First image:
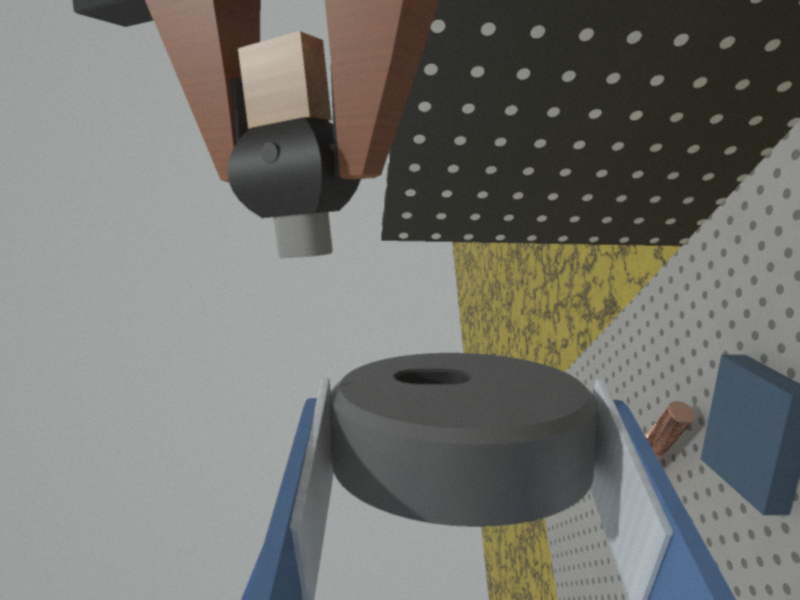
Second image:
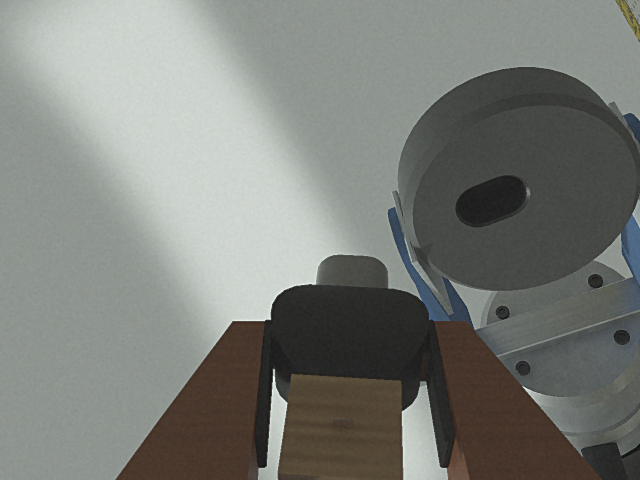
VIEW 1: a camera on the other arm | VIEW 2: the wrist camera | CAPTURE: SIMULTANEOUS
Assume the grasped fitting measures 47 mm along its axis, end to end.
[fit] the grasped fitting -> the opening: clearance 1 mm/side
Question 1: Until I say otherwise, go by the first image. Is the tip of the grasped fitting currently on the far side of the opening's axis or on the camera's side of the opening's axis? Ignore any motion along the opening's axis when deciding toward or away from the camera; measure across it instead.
Far side

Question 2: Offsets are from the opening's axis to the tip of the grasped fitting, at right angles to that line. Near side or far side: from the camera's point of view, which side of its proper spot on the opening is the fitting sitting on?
Far side

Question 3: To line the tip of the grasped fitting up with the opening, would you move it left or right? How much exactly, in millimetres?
Right, 27.8 mm

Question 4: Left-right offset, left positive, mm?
27.8 mm

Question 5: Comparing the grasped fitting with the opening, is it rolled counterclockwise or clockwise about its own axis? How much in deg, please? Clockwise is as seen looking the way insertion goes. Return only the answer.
Clockwise, 26°

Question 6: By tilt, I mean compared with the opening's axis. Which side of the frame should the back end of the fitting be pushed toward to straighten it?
Right
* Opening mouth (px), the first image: [432, 376]
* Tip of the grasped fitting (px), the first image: [305, 255]
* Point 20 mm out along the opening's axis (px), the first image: [433, 282]
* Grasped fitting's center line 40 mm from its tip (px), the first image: [284, 75]
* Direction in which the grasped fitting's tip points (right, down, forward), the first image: [0.09, 0.98, 0.16]
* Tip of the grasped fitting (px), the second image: [352, 271]
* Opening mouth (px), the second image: [492, 201]
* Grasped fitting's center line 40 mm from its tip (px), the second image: [341, 452]
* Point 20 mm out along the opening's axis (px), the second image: [514, 256]
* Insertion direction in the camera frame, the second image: [0.00, -0.59, 0.81]
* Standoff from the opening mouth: 24.5 mm
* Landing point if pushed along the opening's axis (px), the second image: [348, 202]
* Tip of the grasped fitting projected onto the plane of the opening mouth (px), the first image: [308, 358]

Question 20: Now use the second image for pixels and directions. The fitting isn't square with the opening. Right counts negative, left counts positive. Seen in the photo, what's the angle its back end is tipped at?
5°
